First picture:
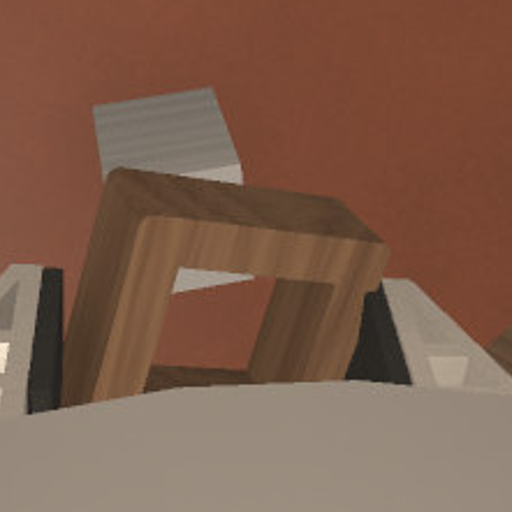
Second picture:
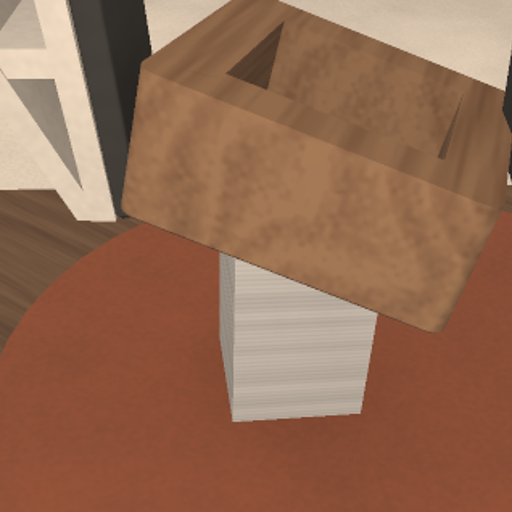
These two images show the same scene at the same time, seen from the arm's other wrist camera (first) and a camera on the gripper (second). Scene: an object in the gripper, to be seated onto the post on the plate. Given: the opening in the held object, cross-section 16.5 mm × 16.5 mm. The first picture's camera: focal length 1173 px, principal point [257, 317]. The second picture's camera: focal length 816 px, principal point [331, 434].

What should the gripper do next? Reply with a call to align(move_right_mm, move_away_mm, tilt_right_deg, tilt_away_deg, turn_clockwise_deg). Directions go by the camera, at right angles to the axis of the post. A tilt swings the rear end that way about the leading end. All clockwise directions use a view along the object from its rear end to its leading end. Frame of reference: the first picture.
align(0.1, -5.3, -12, 0, -24)

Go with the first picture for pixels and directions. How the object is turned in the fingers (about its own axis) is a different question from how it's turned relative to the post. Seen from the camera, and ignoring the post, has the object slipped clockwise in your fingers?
Yes

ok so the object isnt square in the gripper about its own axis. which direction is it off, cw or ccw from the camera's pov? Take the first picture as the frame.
cw

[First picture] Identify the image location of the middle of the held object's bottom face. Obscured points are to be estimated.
[197, 297]

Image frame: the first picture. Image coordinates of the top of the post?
[182, 234]

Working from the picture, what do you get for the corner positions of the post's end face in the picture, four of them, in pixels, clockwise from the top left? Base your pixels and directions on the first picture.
[104, 187], [240, 164], [253, 278], [126, 301]

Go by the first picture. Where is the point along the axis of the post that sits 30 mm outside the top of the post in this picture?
[227, 413]

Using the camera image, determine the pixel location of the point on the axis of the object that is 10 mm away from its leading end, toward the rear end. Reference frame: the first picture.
[232, 347]

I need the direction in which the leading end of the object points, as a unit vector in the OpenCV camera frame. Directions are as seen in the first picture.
[-0.37, -0.49, 0.79]

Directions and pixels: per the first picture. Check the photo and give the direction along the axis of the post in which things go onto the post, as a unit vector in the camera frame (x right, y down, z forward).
[-0.18, -0.55, 0.82]

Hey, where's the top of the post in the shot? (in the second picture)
[299, 217]

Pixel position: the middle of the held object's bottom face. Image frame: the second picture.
[317, 207]

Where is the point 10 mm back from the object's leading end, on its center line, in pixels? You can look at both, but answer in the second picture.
[353, 95]

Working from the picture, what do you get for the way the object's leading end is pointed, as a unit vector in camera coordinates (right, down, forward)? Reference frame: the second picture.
[-0.29, 0.70, 0.65]

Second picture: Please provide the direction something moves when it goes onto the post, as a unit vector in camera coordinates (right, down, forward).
[-0.10, 0.70, 0.71]

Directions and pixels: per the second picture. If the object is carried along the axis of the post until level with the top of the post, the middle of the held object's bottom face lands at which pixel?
[313, 248]

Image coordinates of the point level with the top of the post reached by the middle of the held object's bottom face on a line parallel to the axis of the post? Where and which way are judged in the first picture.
[192, 276]

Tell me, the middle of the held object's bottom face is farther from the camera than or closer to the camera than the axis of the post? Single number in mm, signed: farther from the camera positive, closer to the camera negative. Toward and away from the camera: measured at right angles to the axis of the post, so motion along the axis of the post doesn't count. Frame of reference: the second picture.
-5.1

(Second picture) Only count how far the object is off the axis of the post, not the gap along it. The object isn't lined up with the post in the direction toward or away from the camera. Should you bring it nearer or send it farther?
Farther
